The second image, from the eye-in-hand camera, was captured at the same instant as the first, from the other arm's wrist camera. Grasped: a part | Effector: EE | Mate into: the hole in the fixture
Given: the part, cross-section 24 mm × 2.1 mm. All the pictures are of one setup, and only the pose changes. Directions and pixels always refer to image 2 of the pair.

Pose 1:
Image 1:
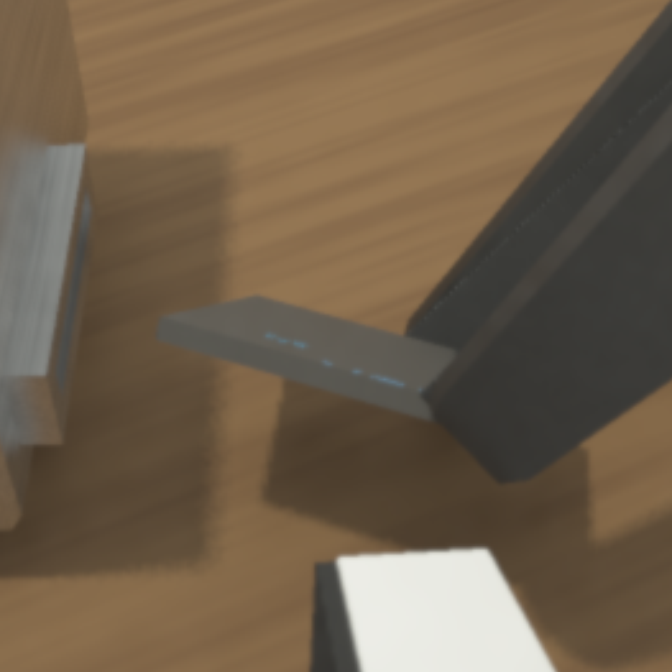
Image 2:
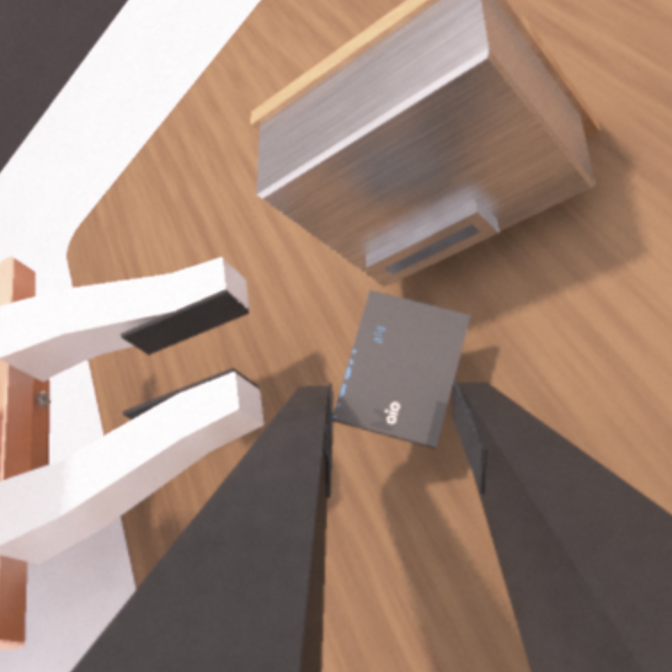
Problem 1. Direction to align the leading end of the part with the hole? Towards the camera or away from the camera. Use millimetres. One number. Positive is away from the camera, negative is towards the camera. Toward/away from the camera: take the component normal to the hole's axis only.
-2.3
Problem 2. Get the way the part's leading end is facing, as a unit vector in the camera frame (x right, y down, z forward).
[0.27, -0.93, 0.23]
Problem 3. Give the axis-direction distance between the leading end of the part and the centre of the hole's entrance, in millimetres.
13.2 mm

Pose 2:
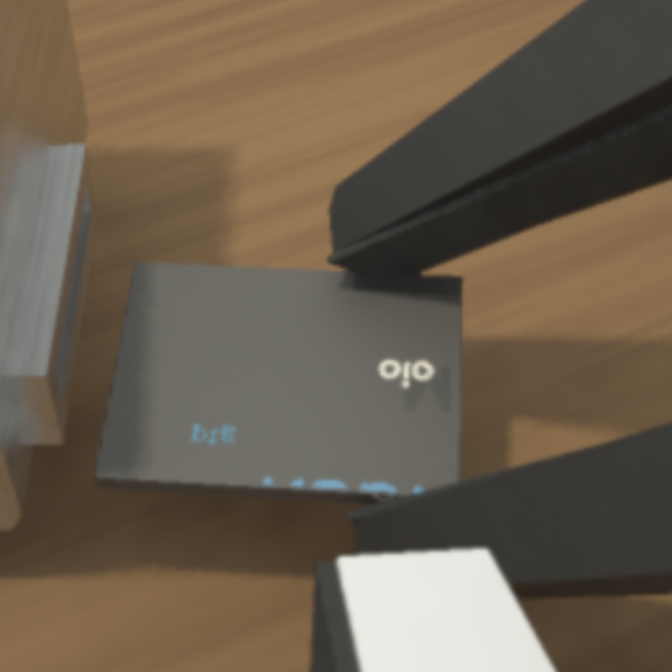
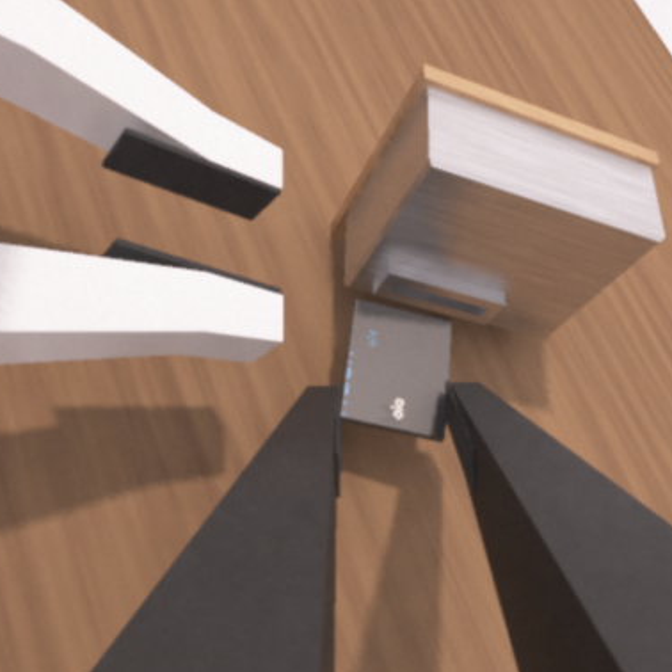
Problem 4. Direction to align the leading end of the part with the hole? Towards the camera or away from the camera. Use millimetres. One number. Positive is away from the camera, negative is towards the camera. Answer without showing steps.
1.8
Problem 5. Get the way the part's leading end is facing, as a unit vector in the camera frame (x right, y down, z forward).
[0.11, -0.85, 0.51]
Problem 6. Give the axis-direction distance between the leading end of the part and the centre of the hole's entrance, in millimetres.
4.6 mm

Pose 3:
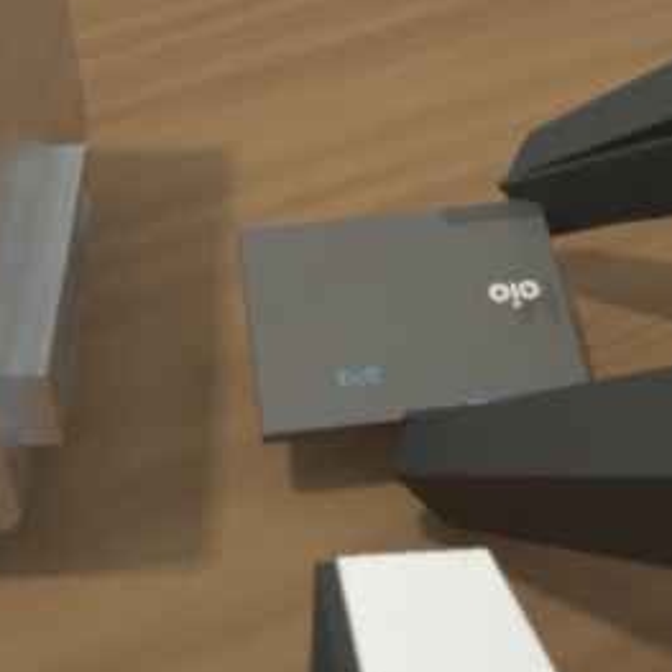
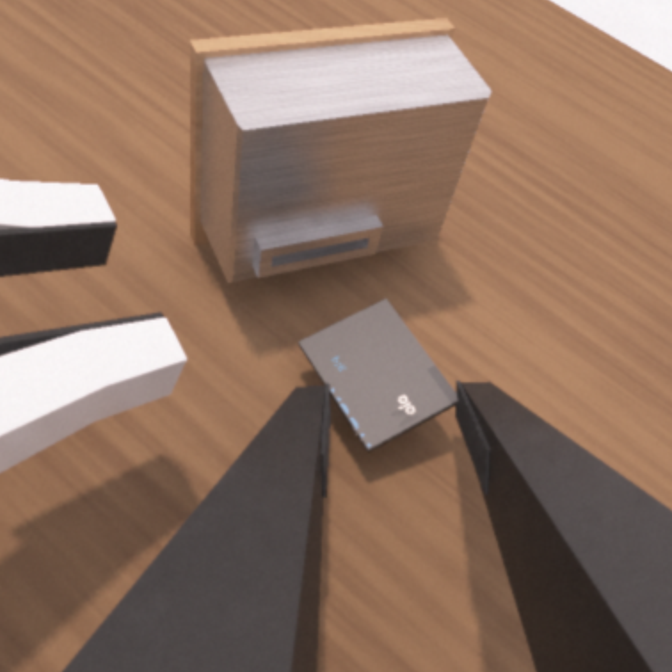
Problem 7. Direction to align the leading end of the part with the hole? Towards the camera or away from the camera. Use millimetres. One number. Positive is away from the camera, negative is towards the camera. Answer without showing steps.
-6.1
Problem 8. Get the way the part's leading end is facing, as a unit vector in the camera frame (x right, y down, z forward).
[-0.51, -0.75, 0.42]
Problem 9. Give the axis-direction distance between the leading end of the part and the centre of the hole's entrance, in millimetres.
16.5 mm
